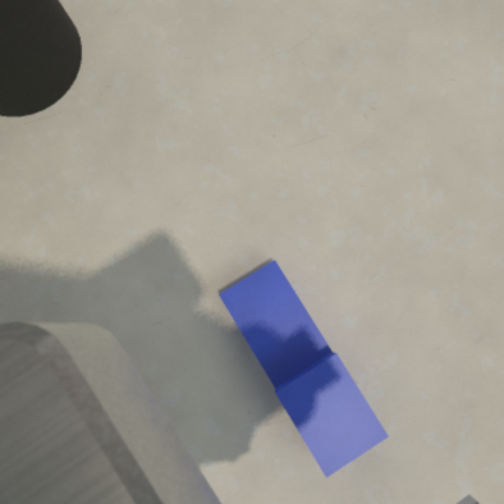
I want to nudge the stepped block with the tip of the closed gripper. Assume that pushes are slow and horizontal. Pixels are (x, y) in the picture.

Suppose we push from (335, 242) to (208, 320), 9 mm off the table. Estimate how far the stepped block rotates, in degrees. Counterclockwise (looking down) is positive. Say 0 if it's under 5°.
41
